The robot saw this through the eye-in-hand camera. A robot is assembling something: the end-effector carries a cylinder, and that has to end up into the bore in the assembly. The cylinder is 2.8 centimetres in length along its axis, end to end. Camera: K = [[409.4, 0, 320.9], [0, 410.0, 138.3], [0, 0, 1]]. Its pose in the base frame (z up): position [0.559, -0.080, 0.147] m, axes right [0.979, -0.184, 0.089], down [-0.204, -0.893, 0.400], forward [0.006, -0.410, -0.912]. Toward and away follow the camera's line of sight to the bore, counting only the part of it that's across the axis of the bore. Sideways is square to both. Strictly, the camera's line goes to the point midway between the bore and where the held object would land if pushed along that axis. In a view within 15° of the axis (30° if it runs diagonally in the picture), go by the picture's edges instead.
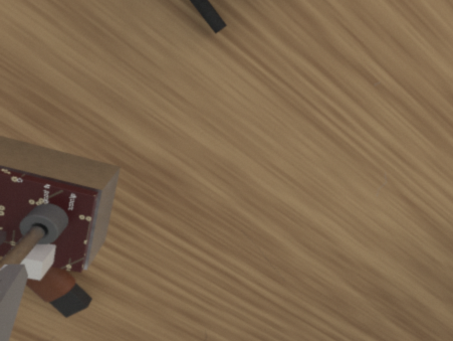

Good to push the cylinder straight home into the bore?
Yes. It's lined up and straight, so push it straight in.
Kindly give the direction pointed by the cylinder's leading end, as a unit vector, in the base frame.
[-0.01, 0.00, -1.00]
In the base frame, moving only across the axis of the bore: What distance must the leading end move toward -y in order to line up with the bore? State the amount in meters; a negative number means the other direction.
0.0002
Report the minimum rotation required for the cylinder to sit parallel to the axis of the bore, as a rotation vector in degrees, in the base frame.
[0, 0, 0]
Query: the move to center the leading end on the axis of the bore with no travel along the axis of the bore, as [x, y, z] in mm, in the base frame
[-0.1, -0.2, 0.0]
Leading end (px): (36, 232)
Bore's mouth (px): (38, 230)
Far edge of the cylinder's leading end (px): (32, 236)
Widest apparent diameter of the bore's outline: 18 px
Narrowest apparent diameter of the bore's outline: 13 px
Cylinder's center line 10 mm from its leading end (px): (19, 252)
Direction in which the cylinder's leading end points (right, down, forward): [-0.10, -0.40, 0.91]
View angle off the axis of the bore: 44.4 deg
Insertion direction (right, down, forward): [-0.09, -0.40, 0.91]
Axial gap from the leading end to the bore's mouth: 0.0010 m
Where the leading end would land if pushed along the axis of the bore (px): (38, 230)
